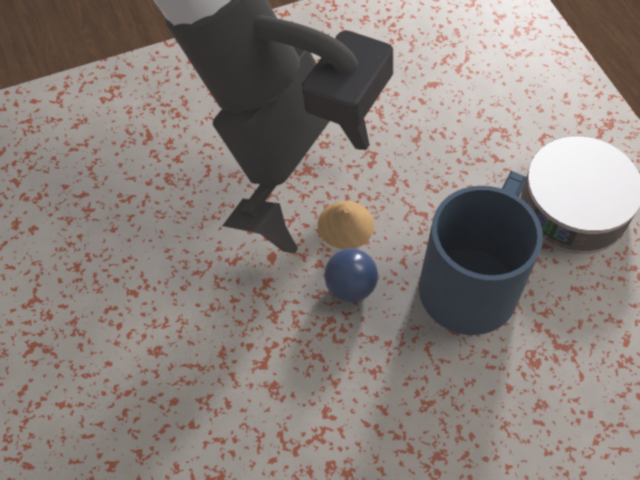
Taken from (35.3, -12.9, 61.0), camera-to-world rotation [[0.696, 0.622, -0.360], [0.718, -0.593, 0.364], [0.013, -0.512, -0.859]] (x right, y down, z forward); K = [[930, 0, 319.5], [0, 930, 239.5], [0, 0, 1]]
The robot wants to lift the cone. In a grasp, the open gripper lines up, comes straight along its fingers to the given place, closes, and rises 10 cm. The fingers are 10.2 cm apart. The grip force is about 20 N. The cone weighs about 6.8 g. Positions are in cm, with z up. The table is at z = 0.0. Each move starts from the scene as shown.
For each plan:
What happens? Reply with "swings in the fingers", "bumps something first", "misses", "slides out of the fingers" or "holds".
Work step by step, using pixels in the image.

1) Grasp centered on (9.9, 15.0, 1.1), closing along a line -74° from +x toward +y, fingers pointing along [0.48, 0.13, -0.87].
Open fingertips: (306, 268) and (372, 171)
Their height above the table: 1.1 cm
Way in: clear.
The fingers overlap it by 0.8 cm from their tips.
They meet a corner or a slope.
That's too steep for friction to hold.
Answer: slides out of the fingers

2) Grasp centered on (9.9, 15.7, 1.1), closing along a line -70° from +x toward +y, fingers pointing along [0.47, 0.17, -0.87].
Open fingertips: (317, 265) and (374, 164)
Their height above the table: 1.1 cm
Way in: clear.
The fingers overlap it by 0.9 cm from their tips.
They meet a corner or a slope.
That's too steep for friction to hold.
Answer: slides out of the fingers
